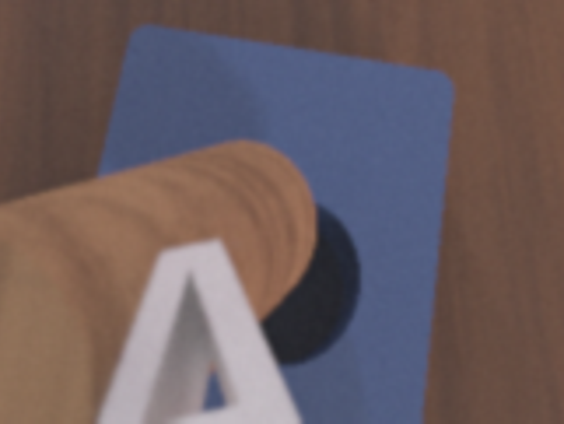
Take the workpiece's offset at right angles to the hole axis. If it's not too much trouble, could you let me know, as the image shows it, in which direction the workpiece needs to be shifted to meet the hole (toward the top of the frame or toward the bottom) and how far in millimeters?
Toward the bottom of the frame, 5.4 mm

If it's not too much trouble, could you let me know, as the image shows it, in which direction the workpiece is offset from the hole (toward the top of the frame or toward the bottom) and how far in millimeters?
Toward the top of the frame, 5.4 mm

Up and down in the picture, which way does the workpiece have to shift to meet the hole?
Down

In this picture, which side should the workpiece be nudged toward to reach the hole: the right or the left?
It should be nudged toward the right.

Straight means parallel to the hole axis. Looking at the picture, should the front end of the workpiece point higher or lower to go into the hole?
lower

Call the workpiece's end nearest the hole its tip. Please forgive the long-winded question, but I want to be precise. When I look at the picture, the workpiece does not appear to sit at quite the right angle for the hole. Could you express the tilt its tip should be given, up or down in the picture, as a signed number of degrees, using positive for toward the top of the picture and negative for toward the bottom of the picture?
-10°

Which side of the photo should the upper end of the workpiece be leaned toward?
The right.

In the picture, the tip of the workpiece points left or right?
right

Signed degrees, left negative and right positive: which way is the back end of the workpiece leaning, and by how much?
-10°
